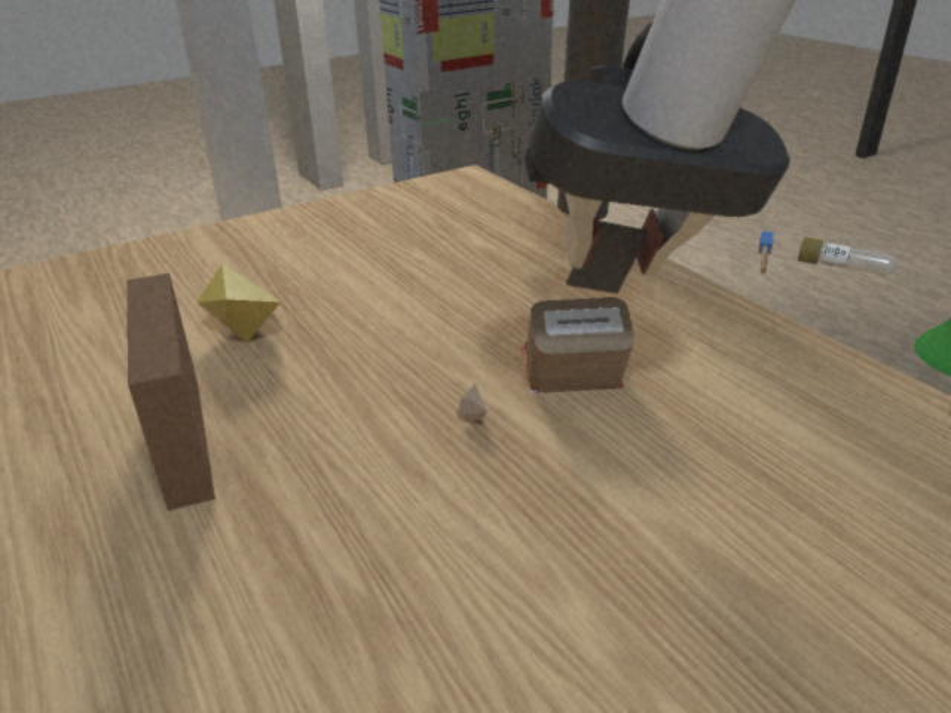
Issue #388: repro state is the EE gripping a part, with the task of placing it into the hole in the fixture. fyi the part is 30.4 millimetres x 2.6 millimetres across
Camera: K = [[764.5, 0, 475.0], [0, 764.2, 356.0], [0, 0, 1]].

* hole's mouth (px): [583, 320]
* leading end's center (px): [591, 288]
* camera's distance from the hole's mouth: 45.1 cm
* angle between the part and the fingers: 8°
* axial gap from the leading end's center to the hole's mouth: 33 mm
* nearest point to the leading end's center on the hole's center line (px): [591, 285]
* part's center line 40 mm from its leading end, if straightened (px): [603, 238]
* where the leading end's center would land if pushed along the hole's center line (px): [584, 323]
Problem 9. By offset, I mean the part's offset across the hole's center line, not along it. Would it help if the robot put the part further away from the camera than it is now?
Yes
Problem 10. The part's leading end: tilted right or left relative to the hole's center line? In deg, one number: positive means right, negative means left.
-11
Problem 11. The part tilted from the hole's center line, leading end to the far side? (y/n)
no
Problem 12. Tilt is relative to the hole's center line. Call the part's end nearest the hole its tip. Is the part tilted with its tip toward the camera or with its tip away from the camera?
It's tilted 19° with its tip toward the camera.
